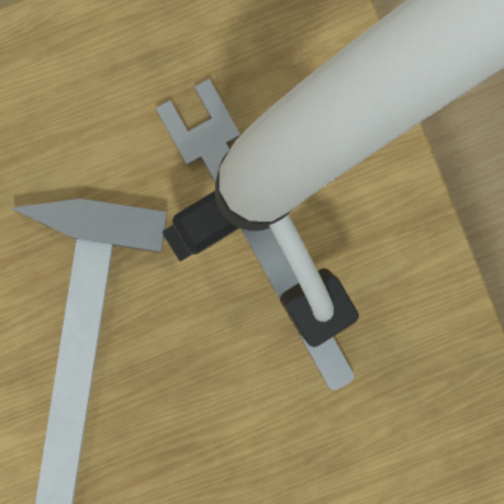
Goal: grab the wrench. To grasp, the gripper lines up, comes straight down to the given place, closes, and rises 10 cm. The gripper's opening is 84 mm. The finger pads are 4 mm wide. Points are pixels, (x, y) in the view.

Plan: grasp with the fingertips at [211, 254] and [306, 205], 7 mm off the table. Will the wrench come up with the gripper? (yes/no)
yes
